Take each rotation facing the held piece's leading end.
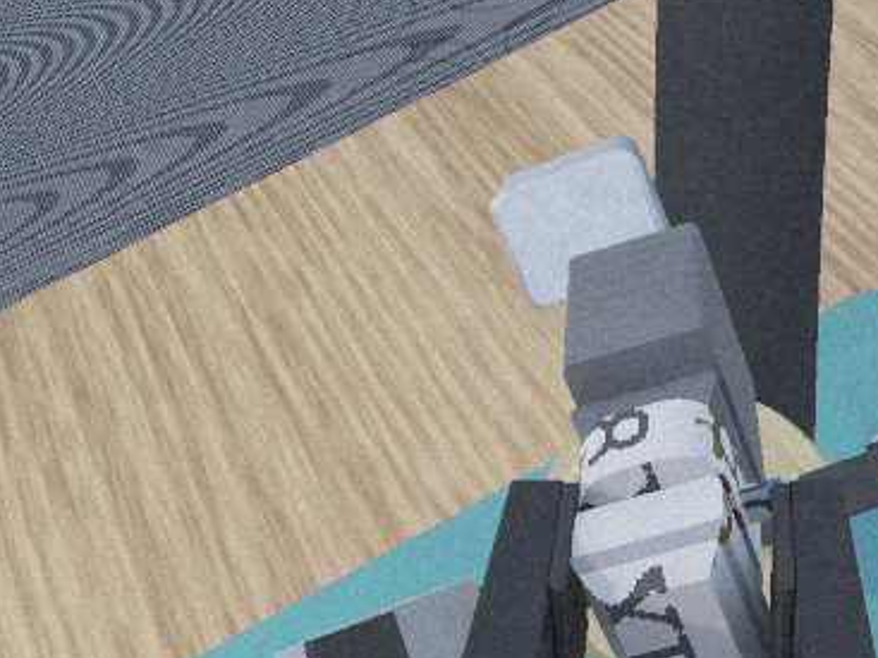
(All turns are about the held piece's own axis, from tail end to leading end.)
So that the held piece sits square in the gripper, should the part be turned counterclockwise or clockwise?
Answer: Counterclockwise
